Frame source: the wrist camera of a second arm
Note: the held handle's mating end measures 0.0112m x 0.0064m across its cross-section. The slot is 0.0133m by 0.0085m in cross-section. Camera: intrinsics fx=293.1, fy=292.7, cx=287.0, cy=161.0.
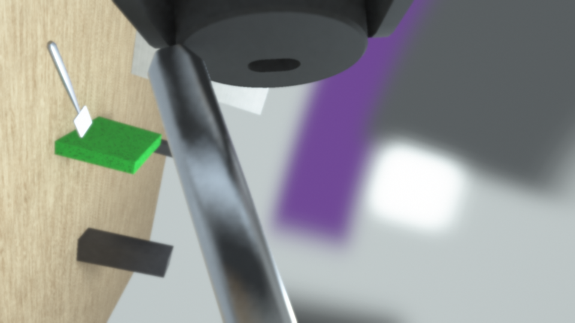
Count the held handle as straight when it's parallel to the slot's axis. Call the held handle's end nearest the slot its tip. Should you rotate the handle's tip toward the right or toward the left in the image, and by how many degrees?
Toward the right, 15°
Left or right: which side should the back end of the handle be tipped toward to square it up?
Left
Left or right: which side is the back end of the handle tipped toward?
Right
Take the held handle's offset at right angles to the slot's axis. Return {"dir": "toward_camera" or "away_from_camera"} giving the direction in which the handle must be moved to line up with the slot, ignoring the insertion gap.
{"dir": "away_from_camera"}
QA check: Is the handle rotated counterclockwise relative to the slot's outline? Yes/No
No
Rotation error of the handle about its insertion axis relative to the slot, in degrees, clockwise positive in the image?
+8
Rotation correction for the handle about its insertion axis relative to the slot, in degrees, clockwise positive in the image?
-8
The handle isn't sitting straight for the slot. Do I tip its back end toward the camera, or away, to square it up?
Away
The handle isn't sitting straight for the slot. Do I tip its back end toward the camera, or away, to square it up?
Away
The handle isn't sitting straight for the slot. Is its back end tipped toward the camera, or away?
Toward
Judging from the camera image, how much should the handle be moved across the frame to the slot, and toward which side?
22.3 mm toward the right
